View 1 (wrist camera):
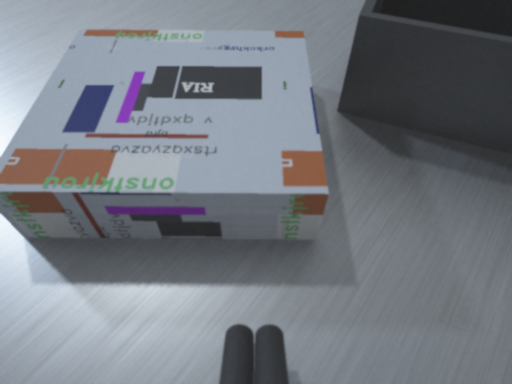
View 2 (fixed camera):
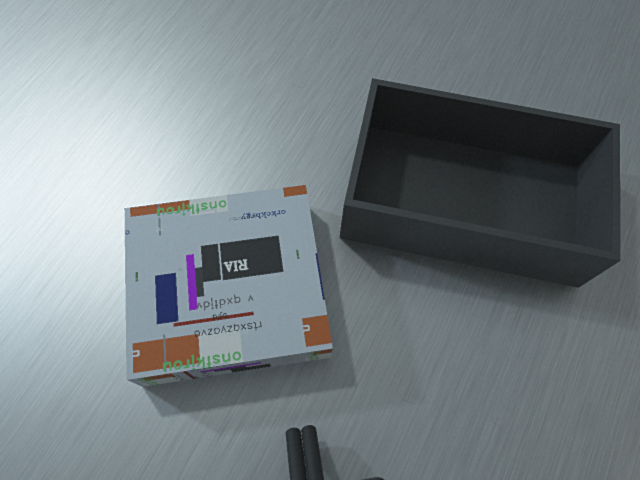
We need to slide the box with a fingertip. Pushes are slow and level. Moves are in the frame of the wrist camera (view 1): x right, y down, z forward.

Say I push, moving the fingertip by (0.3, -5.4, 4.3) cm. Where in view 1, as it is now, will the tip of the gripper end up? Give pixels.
(261, 155)

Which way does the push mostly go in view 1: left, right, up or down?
up

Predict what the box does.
It slides, and turns counterclockwise by about 20° (seen from above).

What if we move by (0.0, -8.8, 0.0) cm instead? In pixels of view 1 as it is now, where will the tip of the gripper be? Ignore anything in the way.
(254, 9)

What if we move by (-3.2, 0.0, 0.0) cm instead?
(134, 338)

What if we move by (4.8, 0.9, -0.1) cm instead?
(435, 373)
